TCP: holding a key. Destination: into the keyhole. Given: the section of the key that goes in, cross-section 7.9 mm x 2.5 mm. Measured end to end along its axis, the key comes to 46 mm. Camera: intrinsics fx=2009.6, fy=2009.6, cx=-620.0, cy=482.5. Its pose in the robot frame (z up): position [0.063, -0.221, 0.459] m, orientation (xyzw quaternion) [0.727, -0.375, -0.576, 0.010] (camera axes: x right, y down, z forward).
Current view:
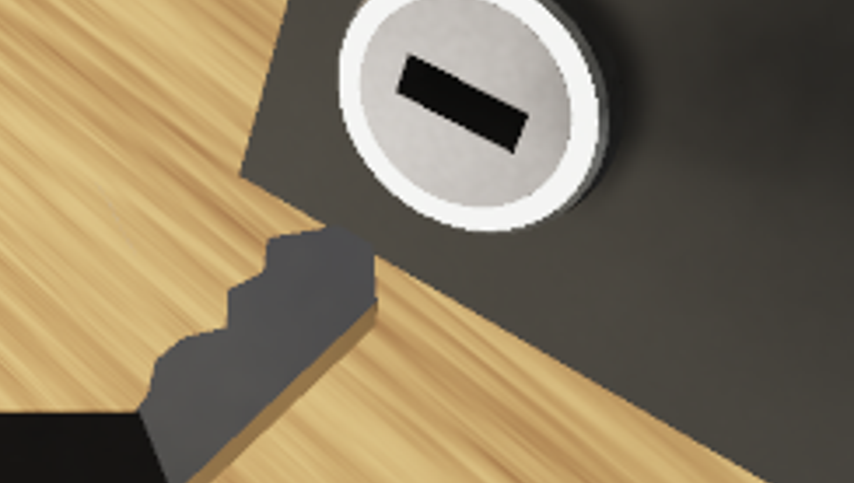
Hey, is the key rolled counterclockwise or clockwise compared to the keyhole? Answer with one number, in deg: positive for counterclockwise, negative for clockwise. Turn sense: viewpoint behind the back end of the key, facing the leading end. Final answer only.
0
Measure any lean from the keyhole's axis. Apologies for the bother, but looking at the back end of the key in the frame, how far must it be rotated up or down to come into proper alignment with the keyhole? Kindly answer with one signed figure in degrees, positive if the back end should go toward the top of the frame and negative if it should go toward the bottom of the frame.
+12°
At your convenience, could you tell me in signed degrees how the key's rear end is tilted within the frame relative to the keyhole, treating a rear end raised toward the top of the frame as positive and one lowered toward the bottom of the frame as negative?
-12°
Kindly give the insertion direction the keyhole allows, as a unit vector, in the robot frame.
[0.00, 0.00, -1.00]
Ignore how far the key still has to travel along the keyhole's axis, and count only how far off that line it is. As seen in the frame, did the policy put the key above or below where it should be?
Below
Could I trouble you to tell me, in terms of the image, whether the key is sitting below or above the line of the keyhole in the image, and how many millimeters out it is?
Below, 4 mm
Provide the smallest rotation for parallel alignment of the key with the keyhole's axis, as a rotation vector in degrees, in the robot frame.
[-6, 20, 0]
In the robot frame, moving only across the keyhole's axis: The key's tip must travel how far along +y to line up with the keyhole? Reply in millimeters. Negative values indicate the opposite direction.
3
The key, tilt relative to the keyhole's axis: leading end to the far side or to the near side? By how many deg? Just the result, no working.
Near side, 18°
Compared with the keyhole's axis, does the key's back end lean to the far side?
Yes
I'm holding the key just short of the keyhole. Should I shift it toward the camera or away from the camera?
I should shift it toward the camera.
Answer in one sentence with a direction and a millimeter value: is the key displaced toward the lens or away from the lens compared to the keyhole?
It is displaced 3 mm away from the lens.
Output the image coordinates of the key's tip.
(355, 247)
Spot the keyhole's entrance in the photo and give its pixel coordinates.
(460, 102)
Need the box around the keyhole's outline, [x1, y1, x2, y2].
[395, 52, 529, 153]
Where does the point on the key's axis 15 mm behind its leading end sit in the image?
(179, 414)
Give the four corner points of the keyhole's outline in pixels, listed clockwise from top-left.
(409, 52), (529, 113), (513, 153), (395, 92)
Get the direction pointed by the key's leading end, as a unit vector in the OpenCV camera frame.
[0.73, -0.68, 0.06]
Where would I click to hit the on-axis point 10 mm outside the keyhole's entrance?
(351, 166)
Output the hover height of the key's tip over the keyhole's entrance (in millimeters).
10 mm
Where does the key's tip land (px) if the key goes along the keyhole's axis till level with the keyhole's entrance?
(466, 179)
